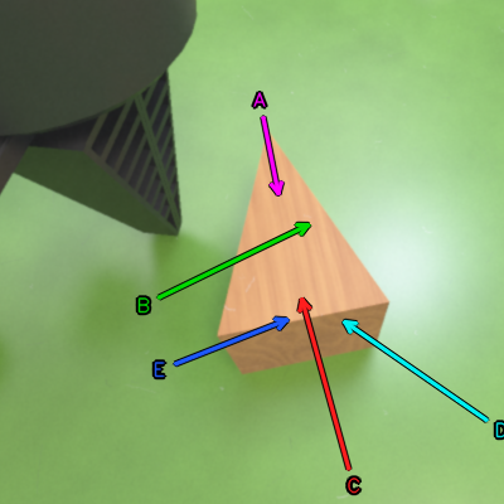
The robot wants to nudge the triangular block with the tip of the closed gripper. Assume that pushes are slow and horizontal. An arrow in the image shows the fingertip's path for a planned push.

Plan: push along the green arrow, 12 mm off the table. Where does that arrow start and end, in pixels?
From (159, 297) to (308, 225)

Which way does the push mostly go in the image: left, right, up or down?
right

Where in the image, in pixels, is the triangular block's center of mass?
(294, 275)

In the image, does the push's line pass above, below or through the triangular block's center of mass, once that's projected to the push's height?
Above it

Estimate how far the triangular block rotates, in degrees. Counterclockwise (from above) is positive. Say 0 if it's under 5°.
-29
